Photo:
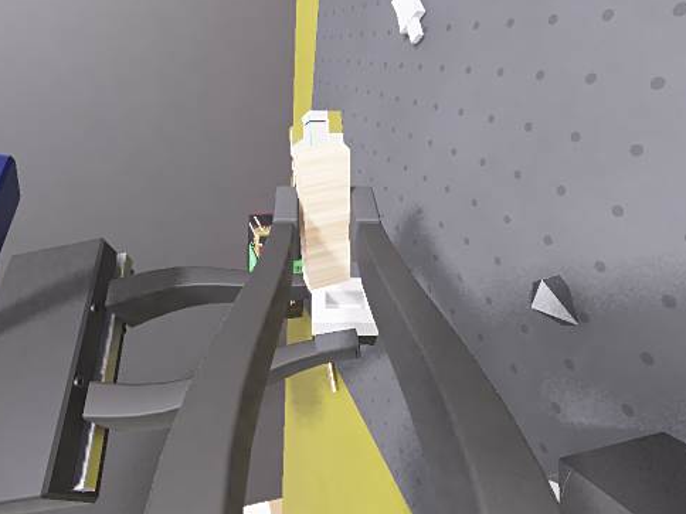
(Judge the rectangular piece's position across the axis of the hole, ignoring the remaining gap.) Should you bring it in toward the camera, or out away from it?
Out away from it

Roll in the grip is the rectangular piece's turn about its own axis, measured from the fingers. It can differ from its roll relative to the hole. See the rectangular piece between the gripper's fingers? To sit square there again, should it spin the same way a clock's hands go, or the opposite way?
It should spin the same way as a clock's hands, by 18°.

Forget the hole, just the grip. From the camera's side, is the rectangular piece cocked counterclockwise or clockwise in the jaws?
counterclockwise

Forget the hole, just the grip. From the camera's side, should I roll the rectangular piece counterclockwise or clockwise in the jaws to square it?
clockwise

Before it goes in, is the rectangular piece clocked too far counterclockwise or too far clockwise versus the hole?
counterclockwise

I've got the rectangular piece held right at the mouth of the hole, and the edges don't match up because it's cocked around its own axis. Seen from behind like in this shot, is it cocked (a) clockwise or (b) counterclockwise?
b

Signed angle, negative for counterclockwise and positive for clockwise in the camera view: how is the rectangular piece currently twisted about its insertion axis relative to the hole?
-18°

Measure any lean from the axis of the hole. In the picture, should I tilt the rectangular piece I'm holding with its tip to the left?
Yes

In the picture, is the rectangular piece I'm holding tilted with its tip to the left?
No

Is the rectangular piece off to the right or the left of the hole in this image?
The left

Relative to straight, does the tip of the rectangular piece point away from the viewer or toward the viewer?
toward

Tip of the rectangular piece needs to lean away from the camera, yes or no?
Yes

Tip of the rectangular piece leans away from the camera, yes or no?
No
